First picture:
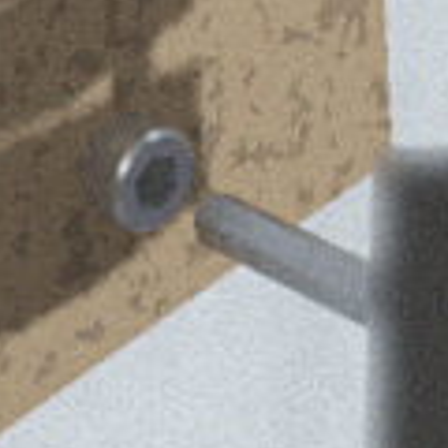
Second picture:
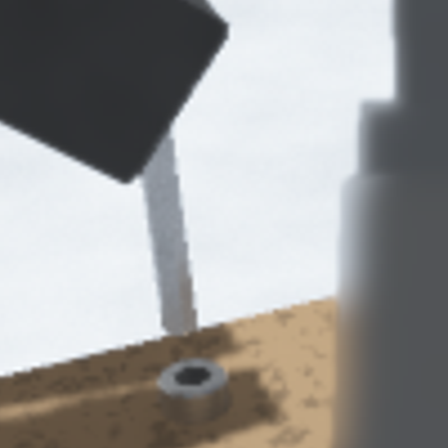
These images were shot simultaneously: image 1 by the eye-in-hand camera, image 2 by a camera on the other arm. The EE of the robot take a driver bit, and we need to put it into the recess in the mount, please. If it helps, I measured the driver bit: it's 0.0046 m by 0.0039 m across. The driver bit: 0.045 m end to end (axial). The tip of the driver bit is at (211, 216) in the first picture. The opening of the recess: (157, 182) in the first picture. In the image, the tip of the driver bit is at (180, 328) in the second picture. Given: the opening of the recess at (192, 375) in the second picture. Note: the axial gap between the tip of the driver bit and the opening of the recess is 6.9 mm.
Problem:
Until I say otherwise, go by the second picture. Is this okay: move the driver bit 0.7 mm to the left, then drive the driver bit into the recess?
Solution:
No. That move goes the wrong way. Shift the driver bit 0.7 mm to the right. Then slide it straight in.
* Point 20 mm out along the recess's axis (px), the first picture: (348, 273)
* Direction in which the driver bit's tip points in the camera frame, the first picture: [-0.78, -0.36, 0.51]
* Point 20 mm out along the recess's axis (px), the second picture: (175, 230)
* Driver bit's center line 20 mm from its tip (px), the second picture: (159, 180)
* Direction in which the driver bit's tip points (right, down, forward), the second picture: [0.05, 0.86, 0.51]
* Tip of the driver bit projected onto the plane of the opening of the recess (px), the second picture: (186, 377)
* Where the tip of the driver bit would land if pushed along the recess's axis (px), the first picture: (150, 186)
